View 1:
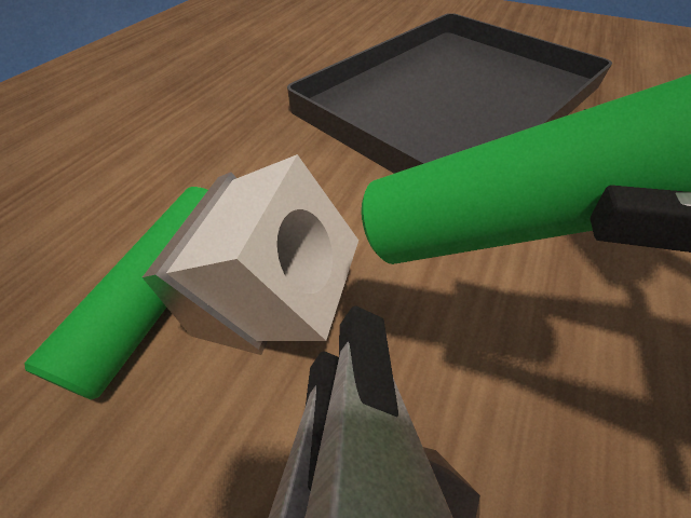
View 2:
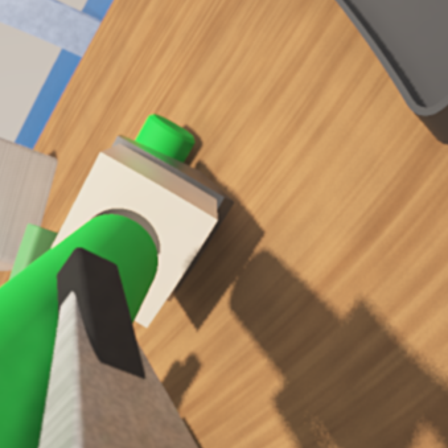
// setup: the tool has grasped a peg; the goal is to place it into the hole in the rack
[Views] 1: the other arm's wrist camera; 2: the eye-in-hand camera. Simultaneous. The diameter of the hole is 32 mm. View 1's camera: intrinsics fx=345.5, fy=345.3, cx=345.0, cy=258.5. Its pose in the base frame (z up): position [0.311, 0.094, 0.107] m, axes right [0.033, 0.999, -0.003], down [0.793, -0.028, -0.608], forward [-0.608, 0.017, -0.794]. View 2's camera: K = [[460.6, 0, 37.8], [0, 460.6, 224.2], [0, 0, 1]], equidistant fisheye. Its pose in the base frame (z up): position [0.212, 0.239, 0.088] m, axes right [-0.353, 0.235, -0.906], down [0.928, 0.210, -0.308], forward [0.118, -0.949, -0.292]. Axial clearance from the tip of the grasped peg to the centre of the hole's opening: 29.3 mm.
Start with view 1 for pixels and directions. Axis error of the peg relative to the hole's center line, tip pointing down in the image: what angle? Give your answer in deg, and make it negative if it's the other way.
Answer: 2
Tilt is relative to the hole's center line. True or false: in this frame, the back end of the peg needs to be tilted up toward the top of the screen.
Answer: False
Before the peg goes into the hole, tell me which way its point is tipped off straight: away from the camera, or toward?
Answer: Away
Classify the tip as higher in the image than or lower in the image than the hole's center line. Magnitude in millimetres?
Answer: 4.6 mm higher
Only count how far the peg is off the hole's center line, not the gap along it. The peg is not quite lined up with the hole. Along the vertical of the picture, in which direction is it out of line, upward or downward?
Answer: Upward
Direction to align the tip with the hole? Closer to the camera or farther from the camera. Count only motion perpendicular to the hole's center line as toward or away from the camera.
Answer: closer
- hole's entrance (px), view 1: [307, 251]
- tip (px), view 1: [381, 223]
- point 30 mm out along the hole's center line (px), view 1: [377, 237]
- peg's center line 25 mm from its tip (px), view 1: [453, 205]
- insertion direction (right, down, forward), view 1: [-0.83, 0.13, 0.54]
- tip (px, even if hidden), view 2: [114, 257]
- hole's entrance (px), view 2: [119, 248]
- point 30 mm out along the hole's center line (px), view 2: [101, 275]
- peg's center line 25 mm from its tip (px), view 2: [92, 284]
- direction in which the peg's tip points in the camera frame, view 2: [0.39, -0.23, 0.89]
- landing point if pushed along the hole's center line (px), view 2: [130, 233]
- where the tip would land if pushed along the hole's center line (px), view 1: [314, 237]
